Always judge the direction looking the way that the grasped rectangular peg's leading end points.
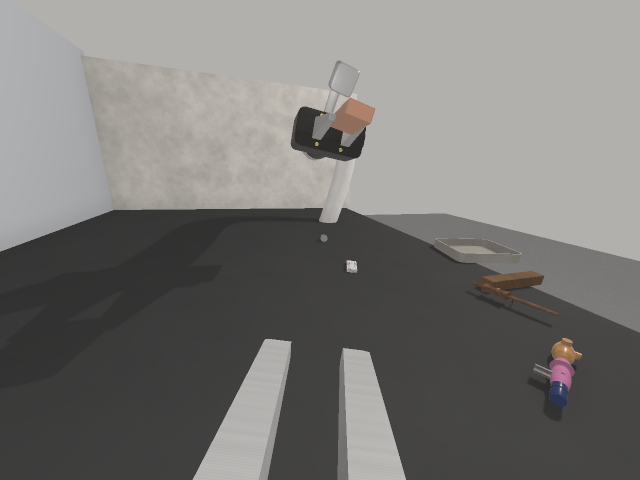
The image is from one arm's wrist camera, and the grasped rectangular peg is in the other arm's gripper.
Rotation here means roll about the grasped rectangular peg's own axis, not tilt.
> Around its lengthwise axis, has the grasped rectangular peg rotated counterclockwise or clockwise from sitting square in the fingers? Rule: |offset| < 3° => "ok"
counterclockwise
